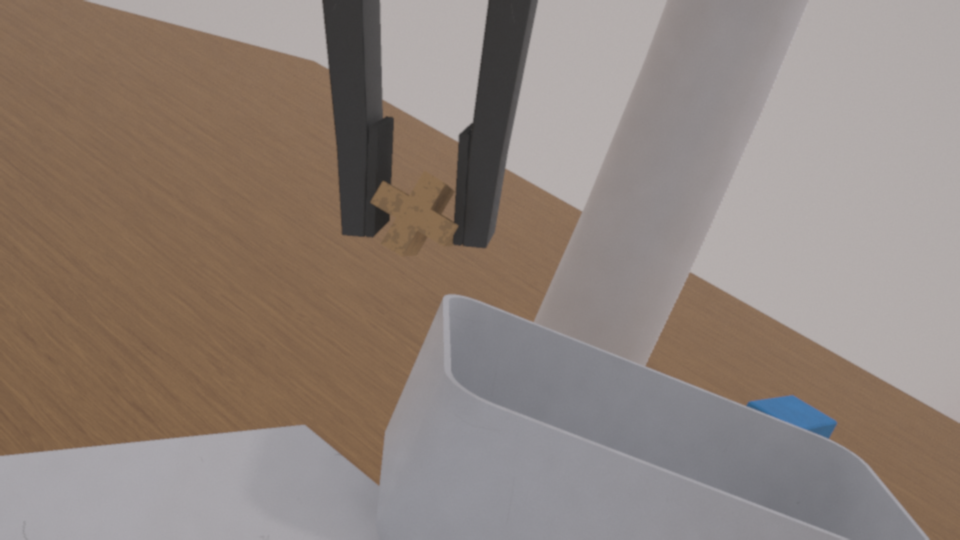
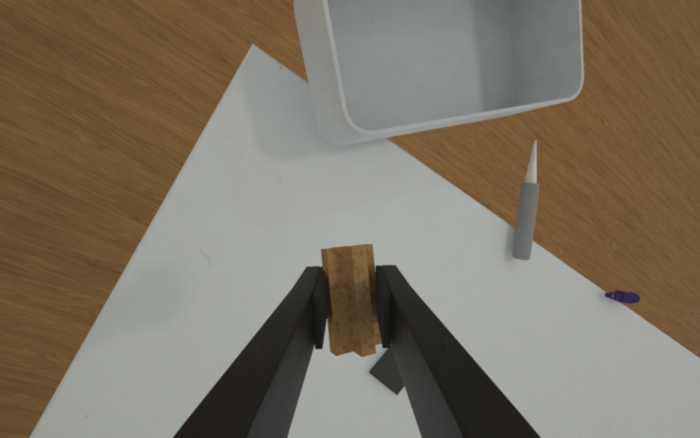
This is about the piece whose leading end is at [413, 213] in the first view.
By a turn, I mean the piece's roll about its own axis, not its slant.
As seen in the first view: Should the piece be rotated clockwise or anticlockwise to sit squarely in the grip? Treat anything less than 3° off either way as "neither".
Anticlockwise

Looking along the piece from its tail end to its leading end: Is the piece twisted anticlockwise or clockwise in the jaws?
Anticlockwise

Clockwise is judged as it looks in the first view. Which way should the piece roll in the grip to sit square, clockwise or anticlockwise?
Anticlockwise

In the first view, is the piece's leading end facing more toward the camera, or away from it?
Toward
